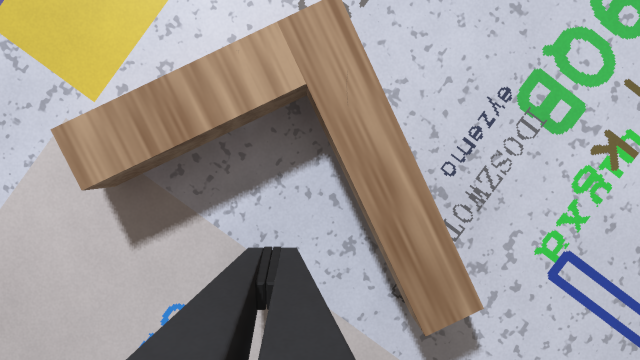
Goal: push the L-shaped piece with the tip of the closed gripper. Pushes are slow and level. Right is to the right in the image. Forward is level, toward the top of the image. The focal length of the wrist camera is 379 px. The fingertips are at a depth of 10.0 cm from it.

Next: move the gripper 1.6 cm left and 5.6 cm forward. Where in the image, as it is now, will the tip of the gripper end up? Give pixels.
(211, 44)

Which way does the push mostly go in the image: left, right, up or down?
up

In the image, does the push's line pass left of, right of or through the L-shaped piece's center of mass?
Left of it

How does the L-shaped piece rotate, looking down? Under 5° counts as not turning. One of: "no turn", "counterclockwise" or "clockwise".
clockwise

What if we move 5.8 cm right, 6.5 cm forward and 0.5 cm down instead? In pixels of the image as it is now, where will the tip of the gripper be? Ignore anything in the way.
(487, 17)
